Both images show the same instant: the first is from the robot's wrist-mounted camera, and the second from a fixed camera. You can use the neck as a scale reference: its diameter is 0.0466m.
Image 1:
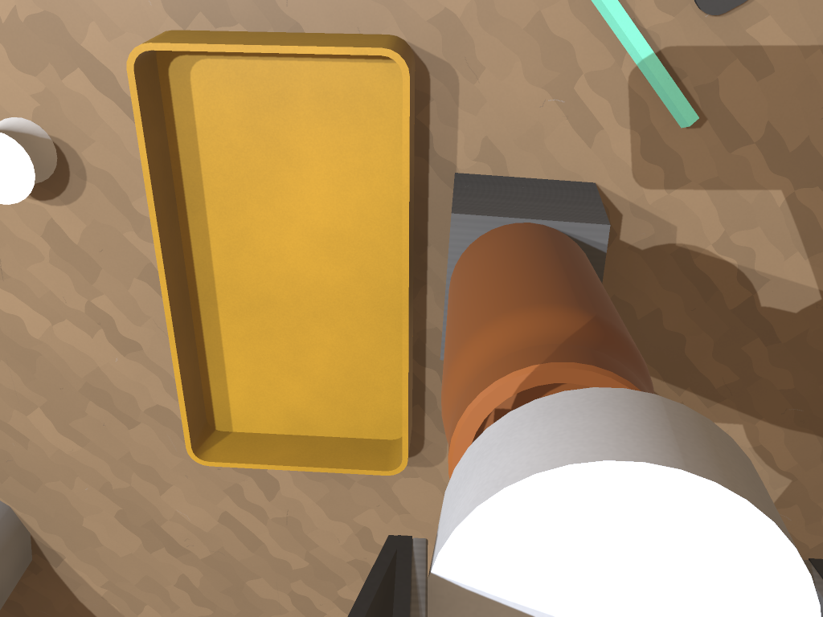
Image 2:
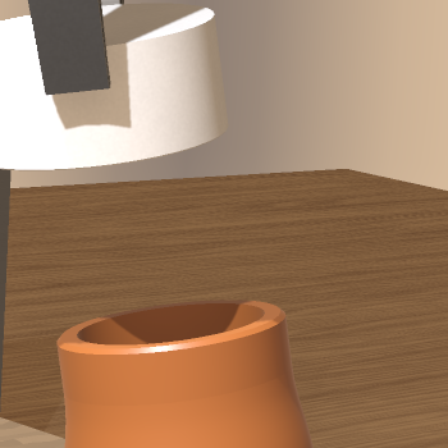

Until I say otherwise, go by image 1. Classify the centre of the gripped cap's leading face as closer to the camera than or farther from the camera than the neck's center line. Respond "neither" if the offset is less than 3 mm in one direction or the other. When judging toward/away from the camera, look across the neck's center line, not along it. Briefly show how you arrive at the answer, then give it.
Image 1: leading end at [601, 535], neck at [559, 467]
Image 2: leading end at [99, 140], neck at [171, 323]
Let g be the gap along the axis, d the offset away from image 1's camera, and s the offset to the right in image 1
s ≈ 4.4 mm
In image 1 it looks 11.6 mm out along the axis: 0.49 g + 0.87 d - 0.02 s = 11.6
In image 2 it looks 38.3 mm out along the axis: 0.98 g + 0.05 d + 0.18 s = 38.3
Solving: g = 38.7 mm, d = -8.4 mm
Final answer: closer
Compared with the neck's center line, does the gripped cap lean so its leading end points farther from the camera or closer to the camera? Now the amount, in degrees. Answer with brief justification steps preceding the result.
If it were straight, the gripped cap would be seen about 34° from end-on
It's seen about 33° from end-on
Its back end leans 34 - 33 = 1° closer to the camera, so its leading end points farther from the camera
Final answer: farther, 1°
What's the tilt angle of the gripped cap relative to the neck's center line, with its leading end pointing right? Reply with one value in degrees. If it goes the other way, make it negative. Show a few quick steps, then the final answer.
Leading end at [601, 535]
10 mm back along its center line: [606, 574]
If it were straight, that would be at [612, 574]
The difference has a component of 5.1 px left
At about 6.85 px/mm, that's 5.1 / 6.85 = 0.7 mm
Its back end leans asin(0.7 / 10) = 4° that way, so its leading end points right
Final answer: 4
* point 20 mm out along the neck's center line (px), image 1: [571, 521]
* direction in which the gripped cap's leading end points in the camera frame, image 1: [0.14, -0.30, 0.94]
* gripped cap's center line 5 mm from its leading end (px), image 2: [96, 116]
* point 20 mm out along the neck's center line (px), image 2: [158, 227]
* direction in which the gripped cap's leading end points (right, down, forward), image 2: [0.08, 0.95, 0.30]
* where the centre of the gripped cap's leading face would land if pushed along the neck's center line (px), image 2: [125, 327]
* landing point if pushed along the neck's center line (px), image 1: [572, 427]
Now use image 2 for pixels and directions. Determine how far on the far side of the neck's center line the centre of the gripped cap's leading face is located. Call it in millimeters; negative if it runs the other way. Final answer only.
2.2
